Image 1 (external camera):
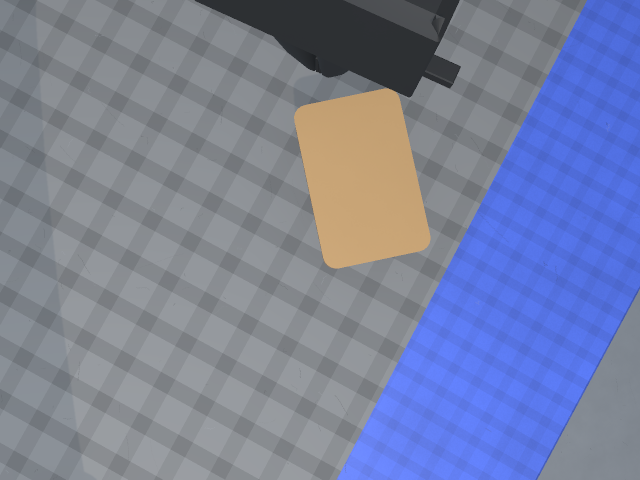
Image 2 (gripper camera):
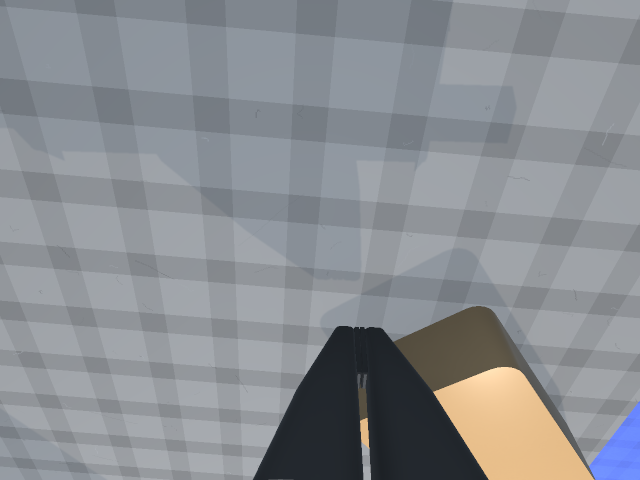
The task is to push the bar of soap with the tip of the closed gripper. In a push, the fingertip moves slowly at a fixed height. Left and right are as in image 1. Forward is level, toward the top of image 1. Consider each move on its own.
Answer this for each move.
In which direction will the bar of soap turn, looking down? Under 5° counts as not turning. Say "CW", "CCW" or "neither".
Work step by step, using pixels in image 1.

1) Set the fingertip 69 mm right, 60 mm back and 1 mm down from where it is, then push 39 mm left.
Center of mass: [359, 181]
Path: [453, 181] to [378, 181]
The line of the push goes through the center of mass.
That leaves almost no lever to turn it.
Answer: neither

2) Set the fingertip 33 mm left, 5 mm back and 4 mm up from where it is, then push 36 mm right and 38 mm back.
Center of mass: [359, 181]
Path: [257, 74] to [326, 147]
Looking along the push, its line passes 1 mm right of the center of mass.
That leaves almost no lever to turn it.
Answer: neither
